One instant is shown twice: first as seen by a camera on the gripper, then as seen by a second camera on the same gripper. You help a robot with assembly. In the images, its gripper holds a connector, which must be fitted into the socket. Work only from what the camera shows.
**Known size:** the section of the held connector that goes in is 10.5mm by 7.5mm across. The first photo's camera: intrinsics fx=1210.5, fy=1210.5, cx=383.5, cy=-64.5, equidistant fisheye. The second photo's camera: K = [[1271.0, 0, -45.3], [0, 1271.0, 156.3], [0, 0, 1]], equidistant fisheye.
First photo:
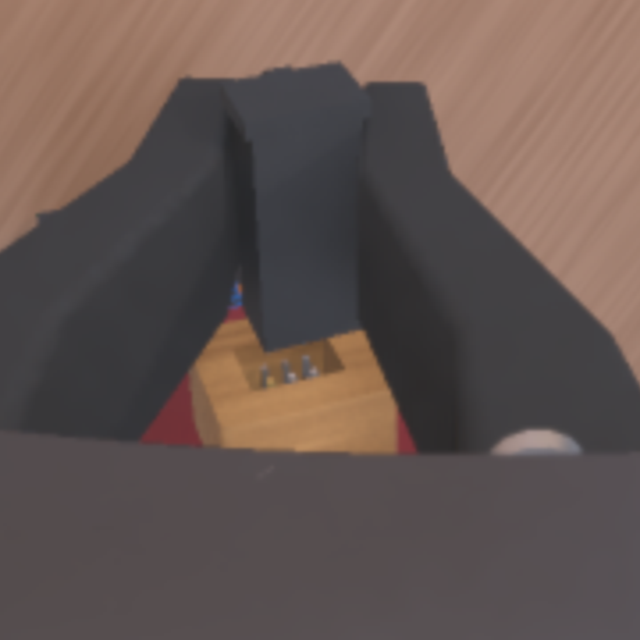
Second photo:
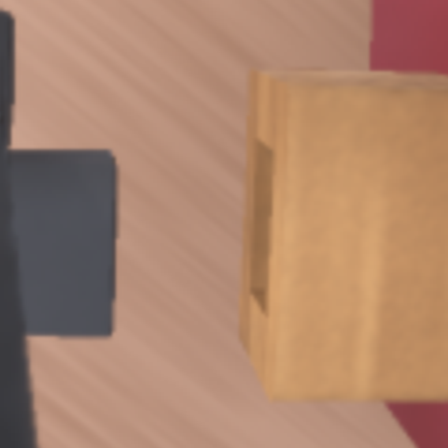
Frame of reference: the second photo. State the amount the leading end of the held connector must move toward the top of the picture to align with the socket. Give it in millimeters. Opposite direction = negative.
1.2
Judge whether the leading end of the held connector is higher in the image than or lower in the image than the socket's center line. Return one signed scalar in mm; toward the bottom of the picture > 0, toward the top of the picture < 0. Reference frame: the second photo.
1.2
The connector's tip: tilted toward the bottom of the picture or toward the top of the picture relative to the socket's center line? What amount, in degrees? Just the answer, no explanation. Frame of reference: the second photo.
0 degrees
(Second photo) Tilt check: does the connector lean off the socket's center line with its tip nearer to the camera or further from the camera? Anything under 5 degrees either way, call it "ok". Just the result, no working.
ok
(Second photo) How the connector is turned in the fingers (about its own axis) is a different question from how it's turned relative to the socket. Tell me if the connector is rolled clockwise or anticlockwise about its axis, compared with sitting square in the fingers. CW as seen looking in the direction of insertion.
Anticlockwise
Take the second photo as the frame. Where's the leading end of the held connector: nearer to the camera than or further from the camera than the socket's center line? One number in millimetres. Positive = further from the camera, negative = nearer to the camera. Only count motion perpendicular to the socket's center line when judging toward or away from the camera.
-6.0
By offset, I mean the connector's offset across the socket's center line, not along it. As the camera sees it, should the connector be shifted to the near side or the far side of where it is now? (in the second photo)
the far side
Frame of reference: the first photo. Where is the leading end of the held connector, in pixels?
[302, 321]
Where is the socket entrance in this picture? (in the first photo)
[288, 359]
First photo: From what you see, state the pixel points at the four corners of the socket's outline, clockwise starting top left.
[231, 348], [322, 327], [346, 369], [251, 392]
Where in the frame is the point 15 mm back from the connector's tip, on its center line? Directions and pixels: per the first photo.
[297, 202]
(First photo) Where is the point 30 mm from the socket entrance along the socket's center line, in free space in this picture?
[277, 130]
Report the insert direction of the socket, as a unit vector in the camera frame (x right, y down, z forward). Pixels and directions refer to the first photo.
[-0.01, 0.93, 0.36]
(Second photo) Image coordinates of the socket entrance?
[261, 224]
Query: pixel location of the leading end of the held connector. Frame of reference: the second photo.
[114, 240]
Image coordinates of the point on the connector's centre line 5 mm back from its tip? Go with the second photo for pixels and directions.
[33, 239]
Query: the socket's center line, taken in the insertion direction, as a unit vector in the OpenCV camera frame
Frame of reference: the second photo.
[1.00, 0.02, -0.08]
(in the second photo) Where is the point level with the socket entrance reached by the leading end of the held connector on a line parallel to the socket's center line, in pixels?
[276, 243]
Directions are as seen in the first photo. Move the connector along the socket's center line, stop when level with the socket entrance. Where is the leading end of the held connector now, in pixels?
[305, 393]
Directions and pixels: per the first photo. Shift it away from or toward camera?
Away
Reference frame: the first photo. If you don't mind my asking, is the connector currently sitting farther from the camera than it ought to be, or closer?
closer
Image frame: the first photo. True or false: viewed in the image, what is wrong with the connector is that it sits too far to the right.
True
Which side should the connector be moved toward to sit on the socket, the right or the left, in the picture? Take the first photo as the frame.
left
